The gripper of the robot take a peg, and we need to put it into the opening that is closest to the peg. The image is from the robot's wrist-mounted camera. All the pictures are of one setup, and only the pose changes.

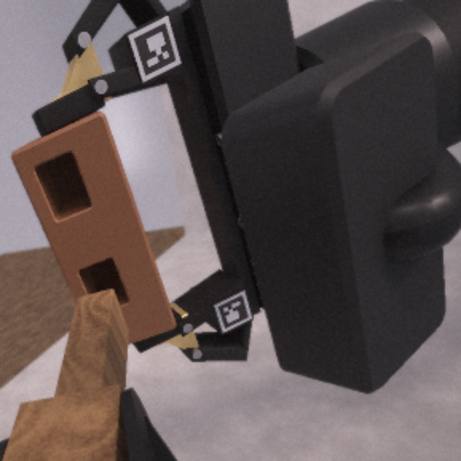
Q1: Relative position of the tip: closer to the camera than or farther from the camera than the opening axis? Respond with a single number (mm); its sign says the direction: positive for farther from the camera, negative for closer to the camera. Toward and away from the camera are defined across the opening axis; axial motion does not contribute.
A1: 4
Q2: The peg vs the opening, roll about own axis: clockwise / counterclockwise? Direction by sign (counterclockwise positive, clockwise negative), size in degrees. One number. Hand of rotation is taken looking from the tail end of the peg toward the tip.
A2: -2
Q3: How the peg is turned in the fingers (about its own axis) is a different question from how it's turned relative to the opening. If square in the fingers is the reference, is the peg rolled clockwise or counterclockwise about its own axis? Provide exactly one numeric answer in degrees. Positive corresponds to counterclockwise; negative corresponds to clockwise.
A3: -5
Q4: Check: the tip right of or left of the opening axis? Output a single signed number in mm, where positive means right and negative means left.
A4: -1

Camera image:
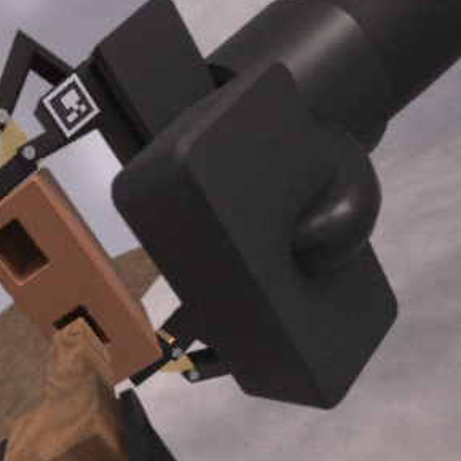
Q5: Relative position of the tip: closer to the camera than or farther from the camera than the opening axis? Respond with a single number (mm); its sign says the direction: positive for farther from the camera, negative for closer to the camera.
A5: 0
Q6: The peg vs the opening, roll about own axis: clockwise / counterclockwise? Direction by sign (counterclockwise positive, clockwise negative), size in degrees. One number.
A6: 0
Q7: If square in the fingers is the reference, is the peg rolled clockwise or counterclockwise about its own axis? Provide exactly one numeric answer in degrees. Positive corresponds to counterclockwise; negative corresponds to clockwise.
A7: 10
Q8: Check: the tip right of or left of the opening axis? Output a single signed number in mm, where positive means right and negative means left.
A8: 0

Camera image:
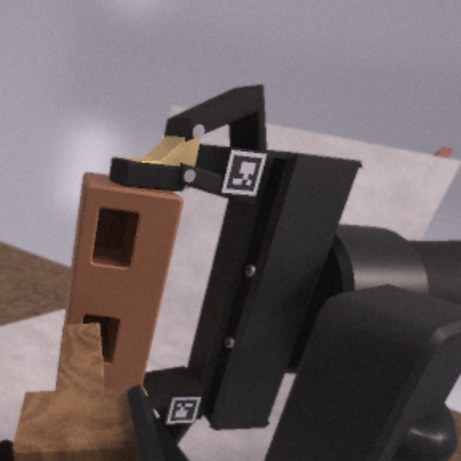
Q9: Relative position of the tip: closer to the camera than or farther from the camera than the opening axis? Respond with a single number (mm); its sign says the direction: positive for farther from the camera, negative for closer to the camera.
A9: -2
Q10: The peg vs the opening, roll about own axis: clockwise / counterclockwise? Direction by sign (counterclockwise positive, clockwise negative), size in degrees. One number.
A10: 11
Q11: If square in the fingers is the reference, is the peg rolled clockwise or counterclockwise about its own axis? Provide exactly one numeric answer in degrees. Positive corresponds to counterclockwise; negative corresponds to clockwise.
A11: -22
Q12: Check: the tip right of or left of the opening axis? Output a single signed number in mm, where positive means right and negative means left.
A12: -6

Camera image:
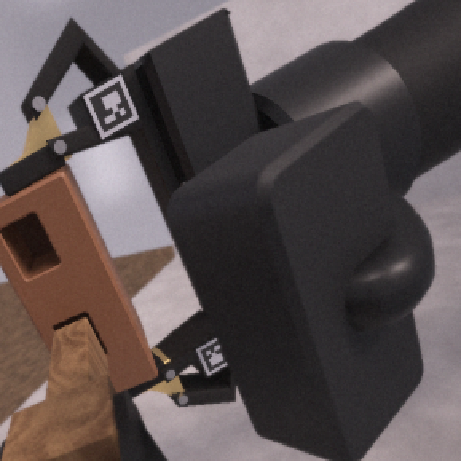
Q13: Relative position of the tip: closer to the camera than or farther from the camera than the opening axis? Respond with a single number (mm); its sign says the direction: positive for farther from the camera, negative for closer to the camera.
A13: 0
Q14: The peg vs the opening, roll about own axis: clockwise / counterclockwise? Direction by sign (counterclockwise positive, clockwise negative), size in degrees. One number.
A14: 0
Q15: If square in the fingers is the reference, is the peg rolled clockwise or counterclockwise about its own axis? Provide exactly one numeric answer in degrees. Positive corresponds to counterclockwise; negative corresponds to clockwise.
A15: 0
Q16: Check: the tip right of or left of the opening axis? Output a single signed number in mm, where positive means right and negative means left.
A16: 0

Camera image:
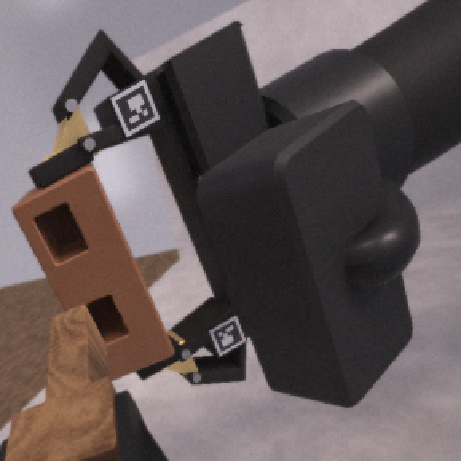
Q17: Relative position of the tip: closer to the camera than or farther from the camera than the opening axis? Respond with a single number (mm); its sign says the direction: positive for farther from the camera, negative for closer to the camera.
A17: -6
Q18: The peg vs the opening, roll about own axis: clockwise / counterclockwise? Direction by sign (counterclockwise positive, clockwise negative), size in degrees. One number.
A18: 0
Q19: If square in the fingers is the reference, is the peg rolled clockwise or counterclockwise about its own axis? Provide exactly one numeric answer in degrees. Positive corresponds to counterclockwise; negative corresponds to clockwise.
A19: 0
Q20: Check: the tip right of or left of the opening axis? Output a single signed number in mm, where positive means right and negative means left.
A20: -11
